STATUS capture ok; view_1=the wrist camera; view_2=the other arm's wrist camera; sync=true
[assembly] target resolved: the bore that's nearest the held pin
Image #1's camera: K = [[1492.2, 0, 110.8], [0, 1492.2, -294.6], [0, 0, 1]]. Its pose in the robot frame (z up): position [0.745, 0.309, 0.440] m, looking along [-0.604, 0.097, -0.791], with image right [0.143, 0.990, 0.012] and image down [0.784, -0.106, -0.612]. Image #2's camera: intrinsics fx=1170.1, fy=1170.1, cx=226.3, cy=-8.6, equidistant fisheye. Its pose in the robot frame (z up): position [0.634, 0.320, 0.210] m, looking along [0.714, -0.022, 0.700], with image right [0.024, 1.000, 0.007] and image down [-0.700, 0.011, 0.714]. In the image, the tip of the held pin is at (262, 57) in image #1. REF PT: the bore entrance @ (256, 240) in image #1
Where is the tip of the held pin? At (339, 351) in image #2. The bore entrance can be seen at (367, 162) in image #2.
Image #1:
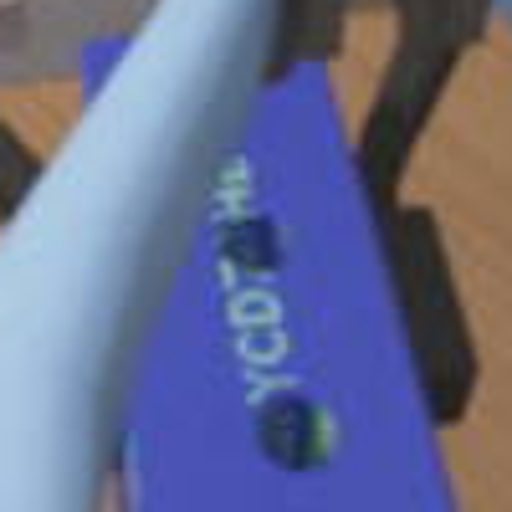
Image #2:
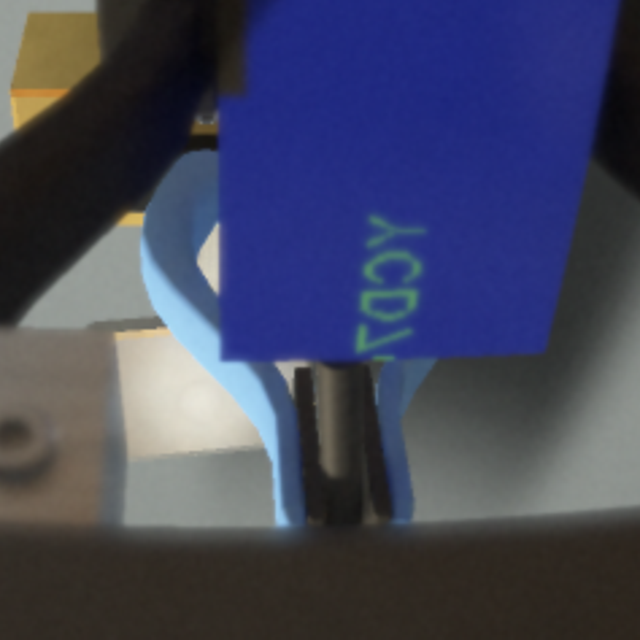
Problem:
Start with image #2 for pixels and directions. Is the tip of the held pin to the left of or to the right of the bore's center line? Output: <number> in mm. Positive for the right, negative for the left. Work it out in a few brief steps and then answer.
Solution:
Leading end at (339, 351), bore at (367, 162)
Gap along the axis ≈ 28.6 mm
Pushed straight in, it lands at (356, 147)
Its miss has a component of 12.3 px to the left
Scale that way ≈ 10.31 px/mm
Offset = 12.3 / 10.31 = 1.2 mm
=> -1.2
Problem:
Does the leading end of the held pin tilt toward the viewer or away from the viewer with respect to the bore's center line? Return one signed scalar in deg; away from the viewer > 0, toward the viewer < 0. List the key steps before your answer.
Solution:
Leading end at (339, 351)
30 mm back along its center line: (342, 492)
If it were straight, that would be at (324, 508)
The difference has a component of 16.4 px away from the viewer
At about 5.97 px/mm, that's 16.4 / 5.97 = 2.7 mm
Its tail end leans asin(2.7 / 30) = 5° that way, so its leading end points toward the viewer
=> -5
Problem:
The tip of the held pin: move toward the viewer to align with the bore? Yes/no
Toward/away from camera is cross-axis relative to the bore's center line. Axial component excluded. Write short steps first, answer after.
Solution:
Image #2: leading end at (339, 351), bore at (367, 162)
Image #1: leading end at (262, 57), bore at (256, 240)
Let g be the gap along the axis, d the offset away from image #2's camera, and s the offset to the right in image #2
s ≈ -1.2 mm
In image #2 it looks 21.7 mm out along the axis: 0.8 g - 0.6 d = 21.7
In image #1 it looks -0.3 mm across the axis (right is positive): 0.37 d + 0.93 s = -0.3
Solving: g = 28.8 mm, d = 2.2 mm
=> Yes
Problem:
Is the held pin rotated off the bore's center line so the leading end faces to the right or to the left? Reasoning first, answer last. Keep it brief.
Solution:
Leading end at (339, 351)
30 mm back along its center line: (342, 492)
If it were straight, that would be at (324, 508)
The difference has a component of 16.1 px to the right
At about 7.67 px/mm, that's 16.1 / 7.67 = 2.1 mm
Its tail end leans asin(2.1 / 30) = 4° that way, so its leading end points to the left
=> Left
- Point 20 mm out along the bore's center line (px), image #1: (263, 101)
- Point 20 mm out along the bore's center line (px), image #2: (354, 311)
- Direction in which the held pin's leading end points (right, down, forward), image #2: [-0.08, -0.83, -0.54]
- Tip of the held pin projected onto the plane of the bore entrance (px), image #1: (252, 263)
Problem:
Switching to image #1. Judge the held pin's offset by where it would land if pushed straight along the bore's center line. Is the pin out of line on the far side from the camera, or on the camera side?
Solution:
On the camera side, 2.5 mm.
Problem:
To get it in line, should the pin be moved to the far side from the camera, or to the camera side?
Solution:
To the far side from the camera, 2.5 mm.
